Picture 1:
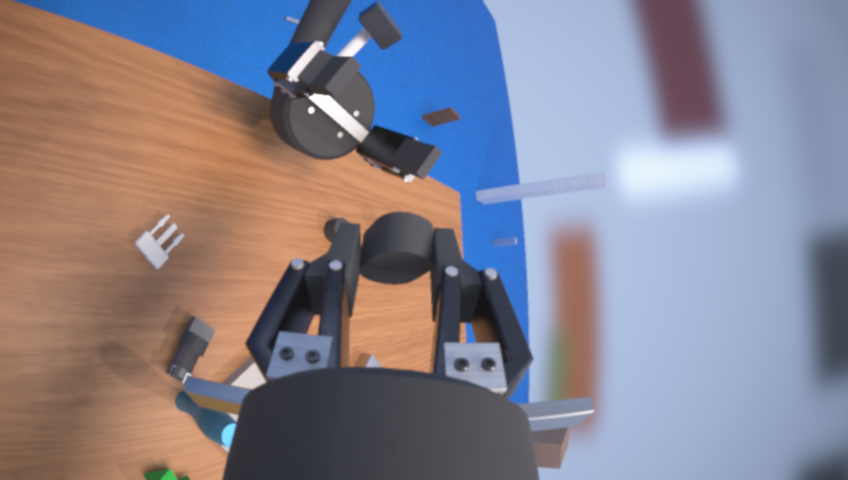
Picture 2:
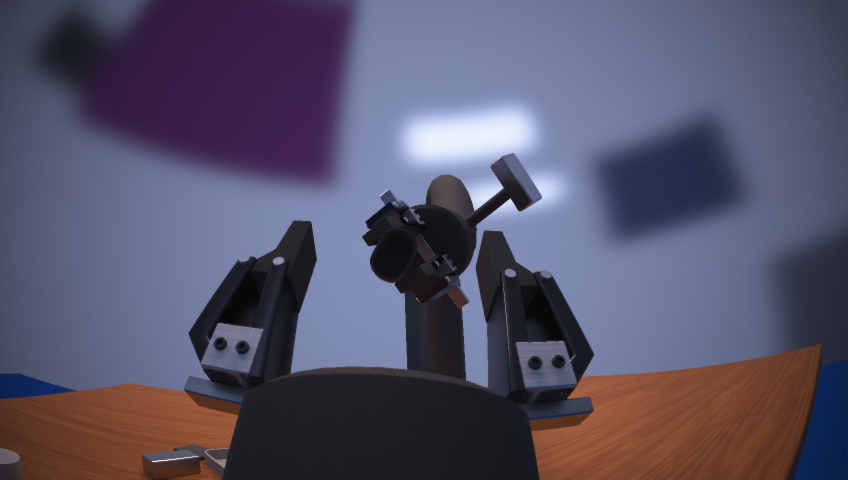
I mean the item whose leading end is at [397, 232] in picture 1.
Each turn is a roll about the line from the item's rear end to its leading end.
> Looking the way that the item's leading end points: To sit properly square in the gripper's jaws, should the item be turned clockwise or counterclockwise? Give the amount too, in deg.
counterclockwise, 28°
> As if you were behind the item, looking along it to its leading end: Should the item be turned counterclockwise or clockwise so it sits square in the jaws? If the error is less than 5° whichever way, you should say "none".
counterclockwise
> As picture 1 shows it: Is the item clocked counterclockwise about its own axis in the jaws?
no
